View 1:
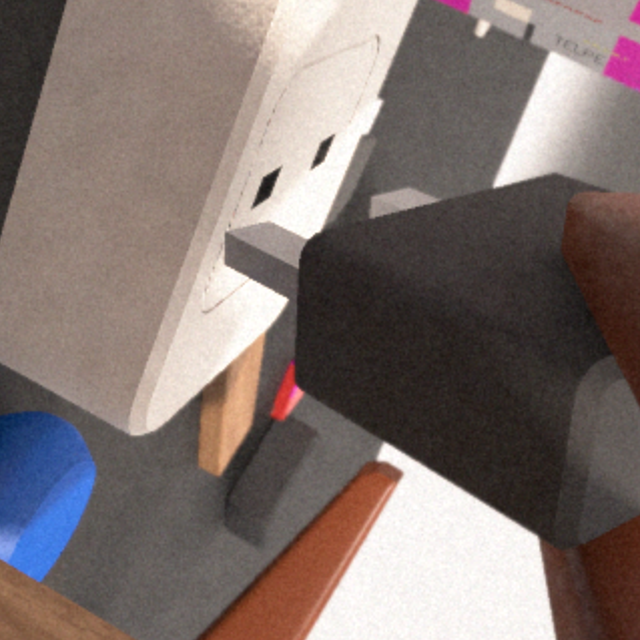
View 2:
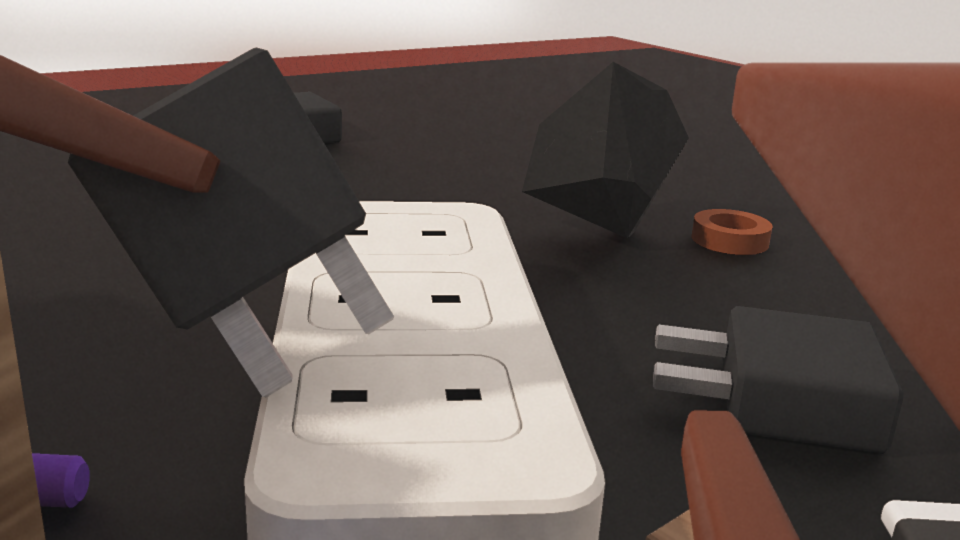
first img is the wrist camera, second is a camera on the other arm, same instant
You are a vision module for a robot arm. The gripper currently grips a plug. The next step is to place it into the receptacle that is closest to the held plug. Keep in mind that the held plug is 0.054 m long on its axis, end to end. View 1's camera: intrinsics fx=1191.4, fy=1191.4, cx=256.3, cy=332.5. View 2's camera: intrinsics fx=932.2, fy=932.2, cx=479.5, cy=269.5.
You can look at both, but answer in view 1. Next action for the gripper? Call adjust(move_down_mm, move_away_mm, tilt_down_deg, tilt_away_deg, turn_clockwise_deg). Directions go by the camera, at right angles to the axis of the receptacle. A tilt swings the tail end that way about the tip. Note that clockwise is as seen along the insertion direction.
adjust(-4.8, 13.7, 2, 35, 9)
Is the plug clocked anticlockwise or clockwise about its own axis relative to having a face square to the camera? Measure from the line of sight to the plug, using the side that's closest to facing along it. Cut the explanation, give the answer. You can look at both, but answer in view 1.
Anticlockwise
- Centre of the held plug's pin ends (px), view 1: [318, 223]
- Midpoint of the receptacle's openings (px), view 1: [296, 168]
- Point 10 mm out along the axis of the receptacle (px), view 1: [364, 202]
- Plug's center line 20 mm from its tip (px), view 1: [438, 277]
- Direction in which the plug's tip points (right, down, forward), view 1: [-0.61, -0.36, 0.71]
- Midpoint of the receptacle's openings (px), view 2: [406, 395]
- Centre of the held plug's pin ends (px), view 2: [330, 356]
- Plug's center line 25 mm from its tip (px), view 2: [258, 243]
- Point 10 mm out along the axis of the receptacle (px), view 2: [407, 349]
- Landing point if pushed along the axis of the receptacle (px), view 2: [330, 395]
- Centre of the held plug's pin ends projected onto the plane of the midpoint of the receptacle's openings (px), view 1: [257, 192]
